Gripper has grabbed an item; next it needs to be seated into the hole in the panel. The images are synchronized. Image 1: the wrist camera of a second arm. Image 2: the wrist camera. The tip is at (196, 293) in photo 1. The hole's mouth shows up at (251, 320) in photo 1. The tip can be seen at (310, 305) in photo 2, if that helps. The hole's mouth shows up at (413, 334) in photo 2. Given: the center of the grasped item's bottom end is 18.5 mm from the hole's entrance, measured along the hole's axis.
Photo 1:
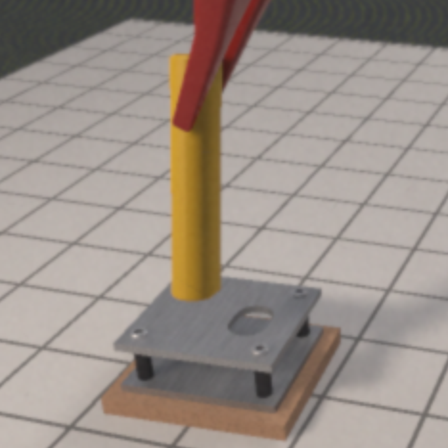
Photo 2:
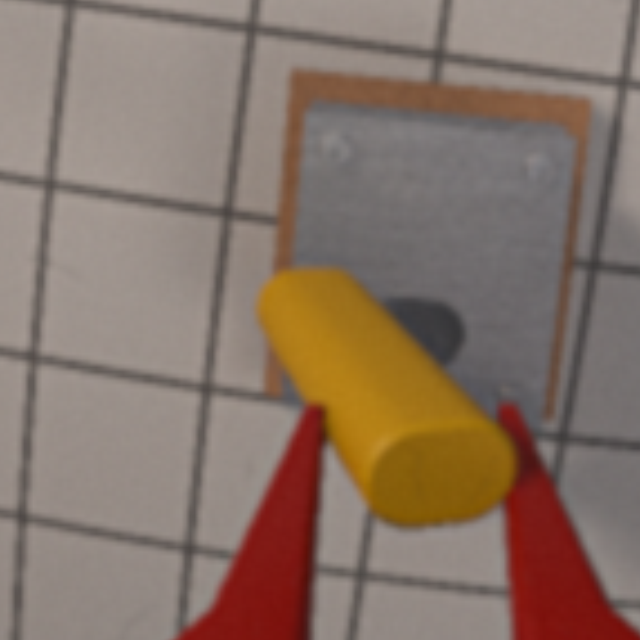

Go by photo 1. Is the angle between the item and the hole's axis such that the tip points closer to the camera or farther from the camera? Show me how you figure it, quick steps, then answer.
If it were straight, the item would be seen about 59° from end-on
It's seen about 74° from end-on
Its rear end leans 74 - 59 = 15° farther from the camera, so its tip points closer to the camera
Answer: Closer
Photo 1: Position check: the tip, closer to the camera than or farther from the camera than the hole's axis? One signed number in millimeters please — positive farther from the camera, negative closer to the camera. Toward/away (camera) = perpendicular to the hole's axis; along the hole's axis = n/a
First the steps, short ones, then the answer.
Photo 1: tip at (196, 293), hole at (251, 320)
Photo 2: tip at (310, 305), hole at (413, 334)
Let g be the gap along the axis, d the offset away from photo 1's camera, and s the offset to the right in photo 1
s ≈ -14.8 mm
In photo 1 it looks 9.5 mm out along the axis: 0.84 g + 0.54 d + 0.02 s = 9.5
In photo 2 it looks -15.4 mm across the axis (right is positive): 0.94 d + 0.35 s = -15.4
Solving: g = 18.7 mm, d = -10.9 mm
Answer: -10.9
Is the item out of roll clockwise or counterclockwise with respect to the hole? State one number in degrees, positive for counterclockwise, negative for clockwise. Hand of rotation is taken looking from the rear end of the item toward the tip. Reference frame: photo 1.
+6
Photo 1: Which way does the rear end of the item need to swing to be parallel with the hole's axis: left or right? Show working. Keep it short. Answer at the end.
Tip at (196, 293)
30 mm back along its center line: (196, 192)
If it were straight, that would be at (184, 200)
The difference has a component of 12.0 px right
At about 3.72 px/mm, that's 12.0 / 3.72 = 3.2 mm
Its rear end leans asin(3.2 / 30) = 6° that way, so its tip points left
Answer: Left
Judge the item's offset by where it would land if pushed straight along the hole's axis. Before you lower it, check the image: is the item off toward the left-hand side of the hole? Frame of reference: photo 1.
Yes
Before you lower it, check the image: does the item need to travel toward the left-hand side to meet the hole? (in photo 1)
No
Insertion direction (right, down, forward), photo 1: [-0.02, 0.89, 0.46]
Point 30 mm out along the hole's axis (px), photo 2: (414, 392)
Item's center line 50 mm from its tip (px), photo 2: (395, 417)
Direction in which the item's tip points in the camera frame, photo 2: [-0.27, -0.08, 0.96]
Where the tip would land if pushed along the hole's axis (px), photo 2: (318, 276)
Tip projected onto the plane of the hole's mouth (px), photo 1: (203, 346)
